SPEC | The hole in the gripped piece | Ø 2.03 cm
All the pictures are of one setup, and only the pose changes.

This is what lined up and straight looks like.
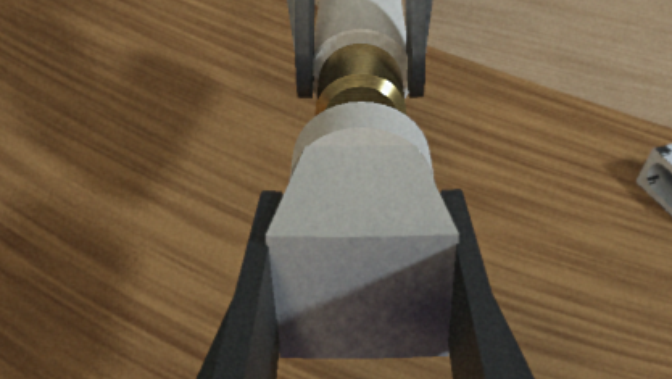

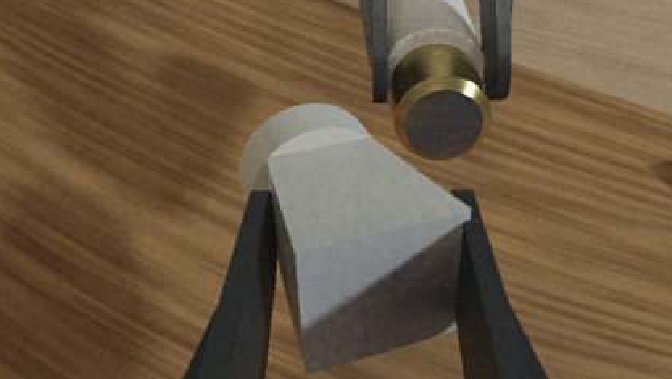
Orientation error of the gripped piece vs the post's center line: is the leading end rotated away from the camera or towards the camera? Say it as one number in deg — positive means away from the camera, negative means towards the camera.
-1
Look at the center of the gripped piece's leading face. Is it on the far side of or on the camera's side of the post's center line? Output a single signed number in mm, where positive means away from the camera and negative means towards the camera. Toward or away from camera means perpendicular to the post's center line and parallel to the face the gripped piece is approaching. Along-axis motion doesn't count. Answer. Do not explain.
3.2
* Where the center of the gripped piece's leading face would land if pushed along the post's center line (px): (307, 144)

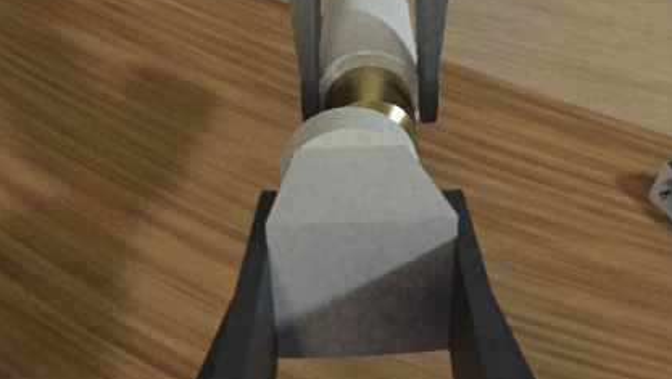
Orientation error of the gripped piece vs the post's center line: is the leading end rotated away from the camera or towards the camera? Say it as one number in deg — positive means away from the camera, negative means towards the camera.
5
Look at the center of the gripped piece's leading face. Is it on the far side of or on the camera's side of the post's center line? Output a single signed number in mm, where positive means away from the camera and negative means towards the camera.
0.5
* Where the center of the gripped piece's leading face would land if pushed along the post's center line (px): (349, 149)

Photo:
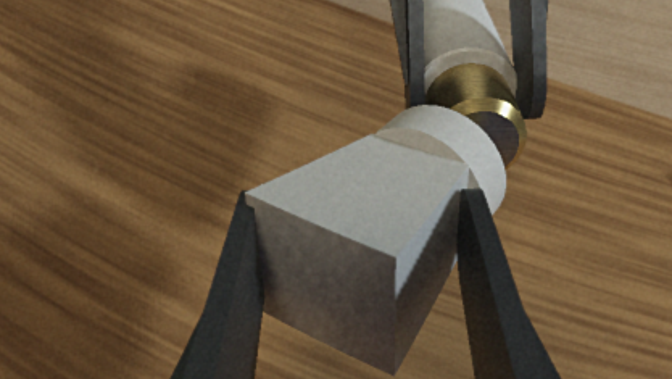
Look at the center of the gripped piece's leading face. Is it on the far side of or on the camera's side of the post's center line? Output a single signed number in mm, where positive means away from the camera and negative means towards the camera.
-2.1
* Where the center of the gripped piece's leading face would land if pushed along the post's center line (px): (439, 146)

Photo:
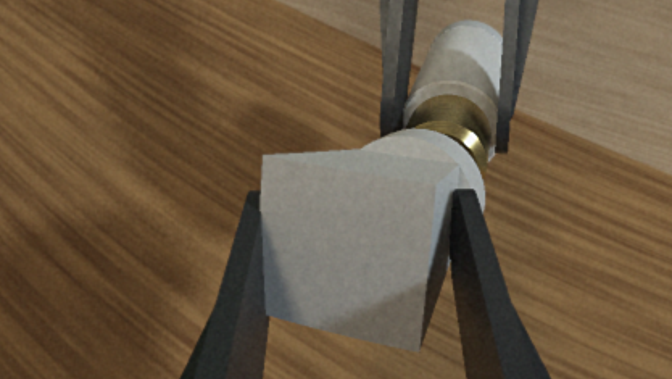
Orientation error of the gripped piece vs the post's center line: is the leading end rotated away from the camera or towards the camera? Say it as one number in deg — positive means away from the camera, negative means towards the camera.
12
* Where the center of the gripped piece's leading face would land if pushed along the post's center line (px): (427, 166)

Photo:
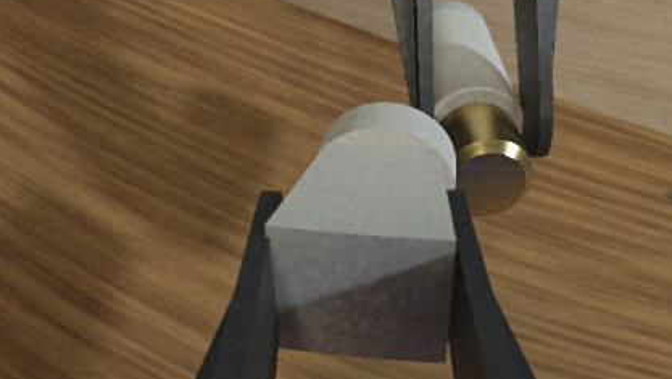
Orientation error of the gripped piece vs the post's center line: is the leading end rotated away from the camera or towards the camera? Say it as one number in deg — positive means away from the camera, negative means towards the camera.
2
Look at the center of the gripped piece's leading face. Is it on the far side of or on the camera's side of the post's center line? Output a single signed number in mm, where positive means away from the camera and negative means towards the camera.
-13.0
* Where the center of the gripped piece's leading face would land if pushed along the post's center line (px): (386, 150)

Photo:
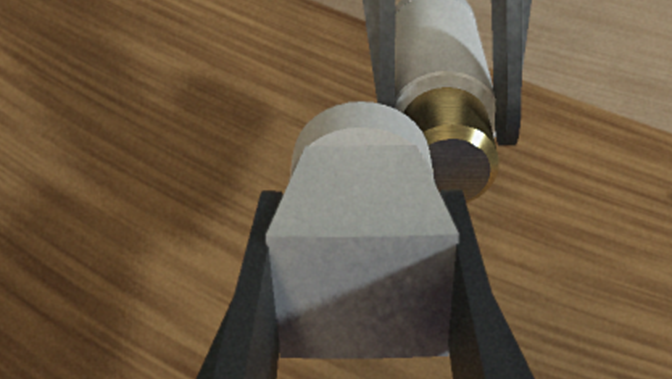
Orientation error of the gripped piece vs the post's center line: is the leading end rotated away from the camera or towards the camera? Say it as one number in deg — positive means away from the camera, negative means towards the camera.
0
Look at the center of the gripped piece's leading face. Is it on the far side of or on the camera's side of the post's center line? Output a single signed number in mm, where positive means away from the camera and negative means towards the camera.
-3.9
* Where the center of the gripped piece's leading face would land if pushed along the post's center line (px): (361, 158)
